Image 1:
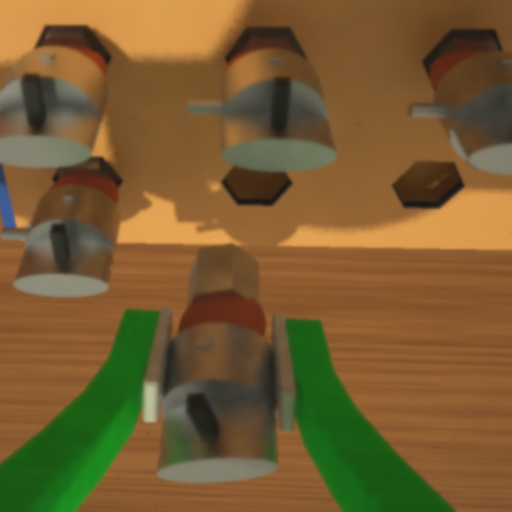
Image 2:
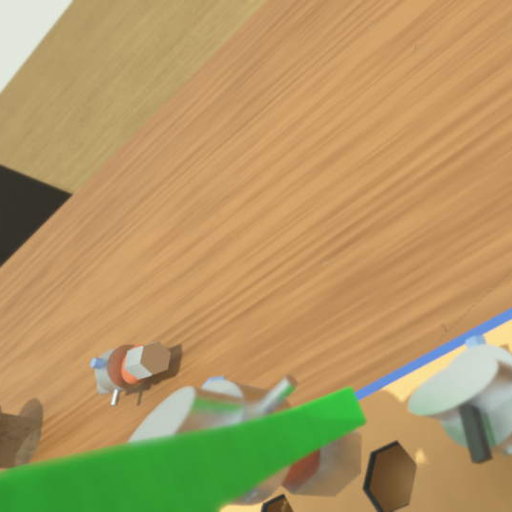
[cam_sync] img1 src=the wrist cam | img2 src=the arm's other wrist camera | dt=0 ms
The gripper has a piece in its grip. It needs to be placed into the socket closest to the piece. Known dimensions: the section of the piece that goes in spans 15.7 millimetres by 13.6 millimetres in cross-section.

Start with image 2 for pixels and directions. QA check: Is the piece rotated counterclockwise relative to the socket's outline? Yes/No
Yes

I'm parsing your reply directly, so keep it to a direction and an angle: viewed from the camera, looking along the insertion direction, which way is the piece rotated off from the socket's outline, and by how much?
counterclockwise 17°

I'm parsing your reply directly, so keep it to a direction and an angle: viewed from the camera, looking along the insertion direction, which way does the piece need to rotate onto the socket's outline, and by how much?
clockwise 17°

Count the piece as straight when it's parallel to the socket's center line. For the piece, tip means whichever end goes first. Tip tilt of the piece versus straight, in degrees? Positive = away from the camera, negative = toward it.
+3°

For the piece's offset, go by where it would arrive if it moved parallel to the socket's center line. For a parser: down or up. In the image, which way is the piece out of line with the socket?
up

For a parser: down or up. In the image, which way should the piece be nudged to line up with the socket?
down

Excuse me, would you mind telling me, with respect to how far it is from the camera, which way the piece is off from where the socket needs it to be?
Too near the camera

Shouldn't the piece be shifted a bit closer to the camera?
No
